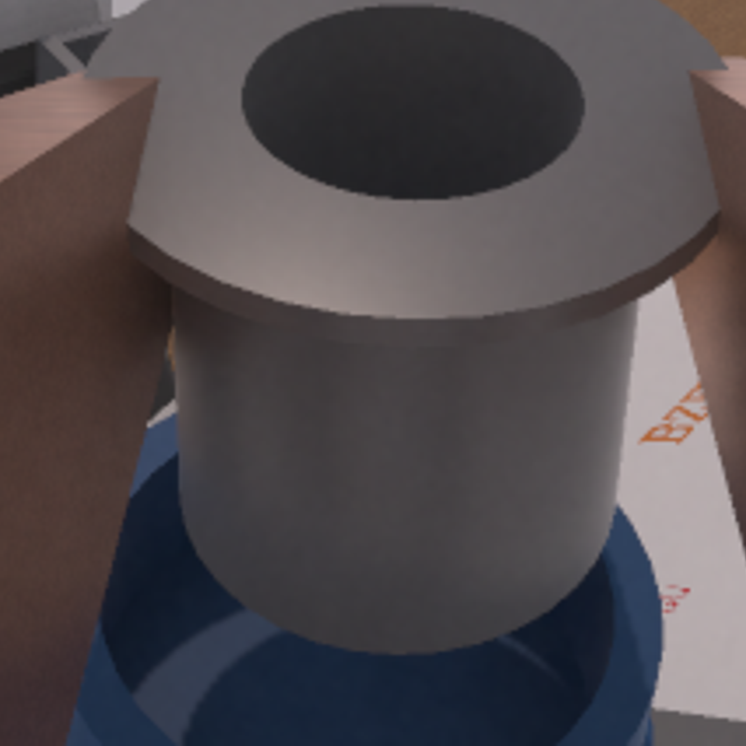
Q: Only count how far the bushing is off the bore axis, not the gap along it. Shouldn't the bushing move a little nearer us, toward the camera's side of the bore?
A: Yes

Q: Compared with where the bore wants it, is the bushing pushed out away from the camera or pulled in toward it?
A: Pushed out

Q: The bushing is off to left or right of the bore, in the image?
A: Right

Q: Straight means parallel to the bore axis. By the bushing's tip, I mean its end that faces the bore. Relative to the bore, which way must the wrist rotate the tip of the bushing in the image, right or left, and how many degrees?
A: Left, 4 degrees

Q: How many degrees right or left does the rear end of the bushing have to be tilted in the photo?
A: 4° right.

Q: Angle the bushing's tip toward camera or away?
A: toward

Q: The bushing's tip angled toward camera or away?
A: away
